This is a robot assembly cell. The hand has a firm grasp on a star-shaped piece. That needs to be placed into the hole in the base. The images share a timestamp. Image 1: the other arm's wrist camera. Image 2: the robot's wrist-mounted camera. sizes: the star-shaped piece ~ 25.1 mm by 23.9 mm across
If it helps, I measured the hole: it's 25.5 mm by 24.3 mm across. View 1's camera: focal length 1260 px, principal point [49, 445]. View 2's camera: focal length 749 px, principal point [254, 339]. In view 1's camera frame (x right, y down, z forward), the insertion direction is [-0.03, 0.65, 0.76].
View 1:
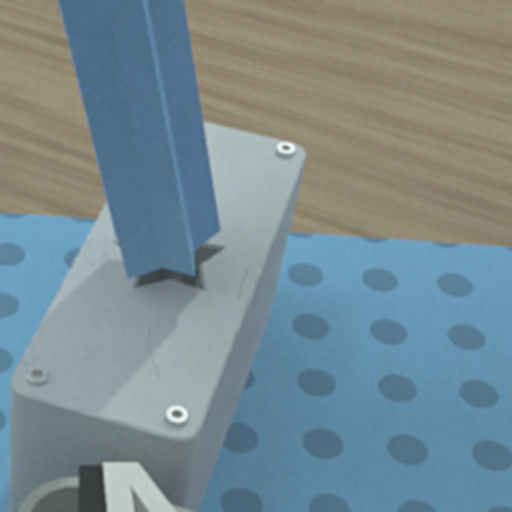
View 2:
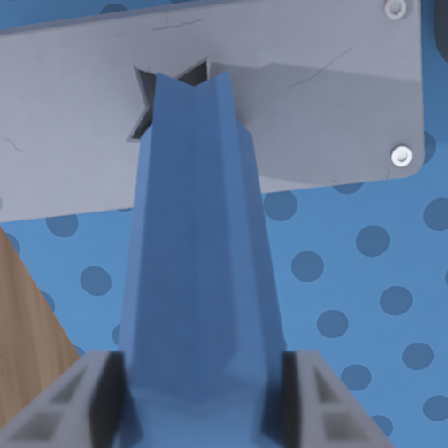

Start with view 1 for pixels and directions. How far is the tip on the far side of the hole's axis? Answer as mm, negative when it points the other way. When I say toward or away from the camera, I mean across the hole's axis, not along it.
-4
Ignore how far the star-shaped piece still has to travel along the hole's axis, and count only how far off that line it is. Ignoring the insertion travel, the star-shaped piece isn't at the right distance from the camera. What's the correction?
Move it farther from the camera.
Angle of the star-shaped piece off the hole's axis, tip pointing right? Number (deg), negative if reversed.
15
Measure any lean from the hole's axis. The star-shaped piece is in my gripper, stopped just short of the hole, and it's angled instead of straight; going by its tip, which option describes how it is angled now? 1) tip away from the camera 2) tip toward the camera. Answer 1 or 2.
1
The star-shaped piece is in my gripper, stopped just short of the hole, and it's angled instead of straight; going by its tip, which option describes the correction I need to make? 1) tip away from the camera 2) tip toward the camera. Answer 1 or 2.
2
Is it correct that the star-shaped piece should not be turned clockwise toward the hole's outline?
Yes
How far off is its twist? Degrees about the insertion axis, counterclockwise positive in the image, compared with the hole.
-7
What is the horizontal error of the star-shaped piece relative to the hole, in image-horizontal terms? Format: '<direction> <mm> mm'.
left 1 mm
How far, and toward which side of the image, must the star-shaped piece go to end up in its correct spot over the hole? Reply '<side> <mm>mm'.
right 1mm
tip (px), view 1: [166, 249]
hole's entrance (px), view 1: [169, 256]
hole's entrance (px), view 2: [180, 114]
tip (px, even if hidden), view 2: [195, 116]
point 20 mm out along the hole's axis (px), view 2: [165, 131]
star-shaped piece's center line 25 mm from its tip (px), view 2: [196, 167]
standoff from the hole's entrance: 6 mm
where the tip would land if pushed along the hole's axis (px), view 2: [198, 112]
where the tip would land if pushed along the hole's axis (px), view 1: [164, 267]
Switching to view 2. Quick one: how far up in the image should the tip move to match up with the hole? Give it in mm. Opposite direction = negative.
-1
